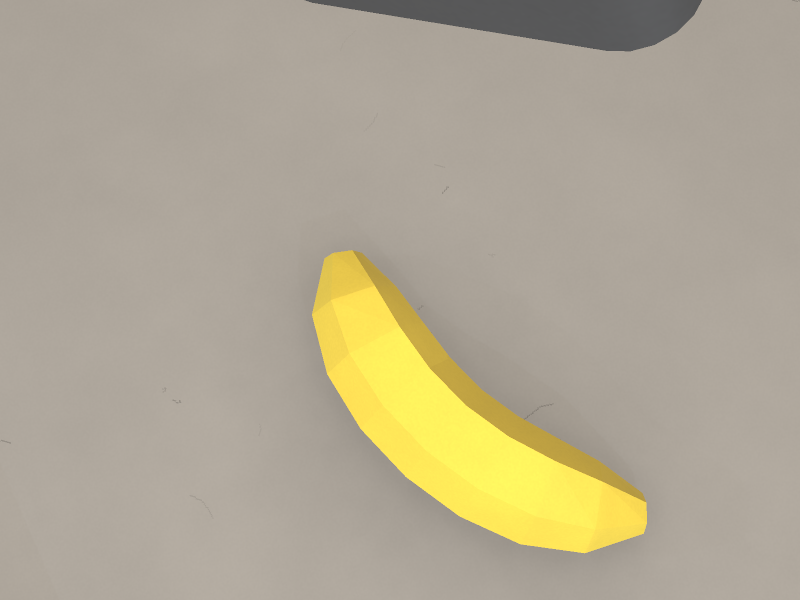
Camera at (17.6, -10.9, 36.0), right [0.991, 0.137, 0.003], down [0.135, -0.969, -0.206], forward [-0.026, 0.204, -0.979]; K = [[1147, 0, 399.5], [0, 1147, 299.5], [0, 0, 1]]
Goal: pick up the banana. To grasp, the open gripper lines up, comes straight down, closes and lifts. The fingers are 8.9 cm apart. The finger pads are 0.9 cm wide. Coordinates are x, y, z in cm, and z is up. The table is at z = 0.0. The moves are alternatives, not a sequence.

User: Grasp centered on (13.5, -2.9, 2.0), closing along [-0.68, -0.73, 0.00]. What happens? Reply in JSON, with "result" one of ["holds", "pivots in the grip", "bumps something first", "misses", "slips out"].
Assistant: {"result": "misses"}

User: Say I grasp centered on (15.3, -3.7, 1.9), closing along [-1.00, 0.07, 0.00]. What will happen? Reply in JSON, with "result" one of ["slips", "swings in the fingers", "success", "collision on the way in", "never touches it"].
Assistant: {"result": "slips"}
